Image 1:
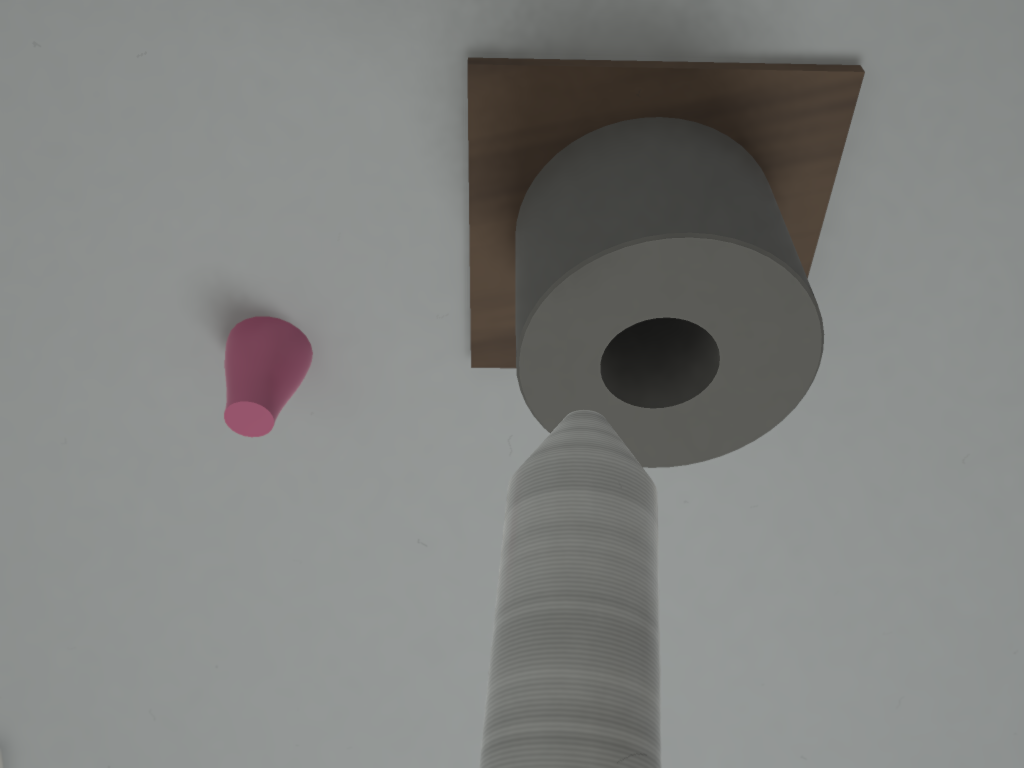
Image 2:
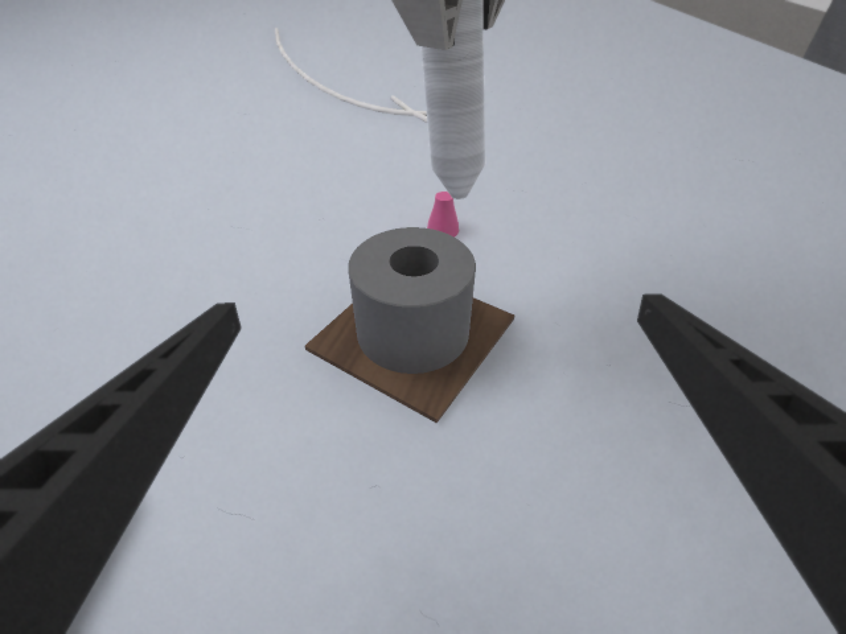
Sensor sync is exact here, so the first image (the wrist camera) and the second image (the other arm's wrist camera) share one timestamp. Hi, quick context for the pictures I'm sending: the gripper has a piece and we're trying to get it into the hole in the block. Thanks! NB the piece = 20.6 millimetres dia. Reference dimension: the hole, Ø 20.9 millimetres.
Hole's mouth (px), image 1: [659, 364]
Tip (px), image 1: [585, 422]
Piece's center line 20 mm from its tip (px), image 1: [579, 543]
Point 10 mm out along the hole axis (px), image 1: [666, 403]
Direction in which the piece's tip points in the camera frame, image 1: [0.08, -0.78, 0.62]
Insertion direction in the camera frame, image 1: [0.00, -0.66, 0.75]
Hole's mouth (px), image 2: [414, 260]
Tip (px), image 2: [459, 196]
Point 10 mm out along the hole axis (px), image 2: [413, 241]
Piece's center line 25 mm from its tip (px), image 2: [456, 130]
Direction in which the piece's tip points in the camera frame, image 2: [0.09, 0.81, 0.57]
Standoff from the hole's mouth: 26.8 mm
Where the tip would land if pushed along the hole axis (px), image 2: [456, 251]
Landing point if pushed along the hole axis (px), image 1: [575, 311]
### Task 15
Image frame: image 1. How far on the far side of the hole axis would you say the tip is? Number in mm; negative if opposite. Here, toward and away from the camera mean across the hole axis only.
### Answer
-14.3
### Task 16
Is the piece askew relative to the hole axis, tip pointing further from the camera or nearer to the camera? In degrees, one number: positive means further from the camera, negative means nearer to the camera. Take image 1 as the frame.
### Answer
-9
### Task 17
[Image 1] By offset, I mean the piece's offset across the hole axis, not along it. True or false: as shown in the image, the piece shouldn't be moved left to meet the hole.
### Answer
True
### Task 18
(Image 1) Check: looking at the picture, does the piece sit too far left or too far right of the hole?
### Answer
Too far left
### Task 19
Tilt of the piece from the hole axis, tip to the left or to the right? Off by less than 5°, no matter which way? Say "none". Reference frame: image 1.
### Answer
Right
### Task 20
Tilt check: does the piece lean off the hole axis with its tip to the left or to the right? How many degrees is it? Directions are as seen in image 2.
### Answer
Right, 6°
